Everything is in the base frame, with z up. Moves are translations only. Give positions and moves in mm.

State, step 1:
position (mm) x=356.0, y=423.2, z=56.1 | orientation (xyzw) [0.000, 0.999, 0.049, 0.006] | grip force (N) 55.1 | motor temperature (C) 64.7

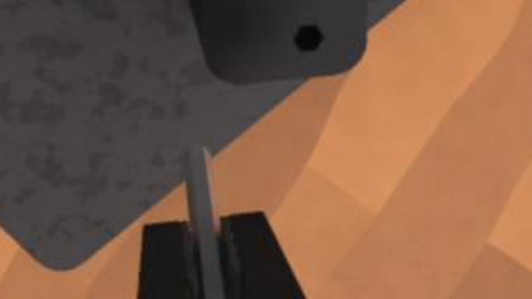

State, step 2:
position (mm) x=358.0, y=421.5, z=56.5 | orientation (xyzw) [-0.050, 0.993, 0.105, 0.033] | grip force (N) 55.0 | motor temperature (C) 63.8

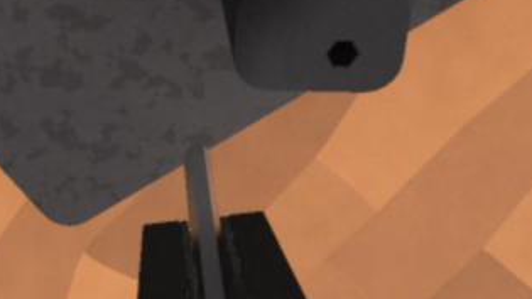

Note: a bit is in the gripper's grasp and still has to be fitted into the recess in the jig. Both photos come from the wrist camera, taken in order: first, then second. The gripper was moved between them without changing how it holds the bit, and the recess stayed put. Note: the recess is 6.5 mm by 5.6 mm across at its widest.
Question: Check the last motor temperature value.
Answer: 63.8 C

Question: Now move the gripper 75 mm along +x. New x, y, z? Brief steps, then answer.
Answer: Now at x=358.0, y=421.5, z=56.5
Move by x=75.0, y=0.0, z=0.0
x: 358.0 + 75.0 = 433.0
y: 421.5 + 0.0 = 421.5
z: 56.5 + 0.0 = 56.5
Answer: x=433.0, y=421.5, z=56.5

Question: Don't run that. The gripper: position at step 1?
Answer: x=356.0, y=423.2, z=56.1
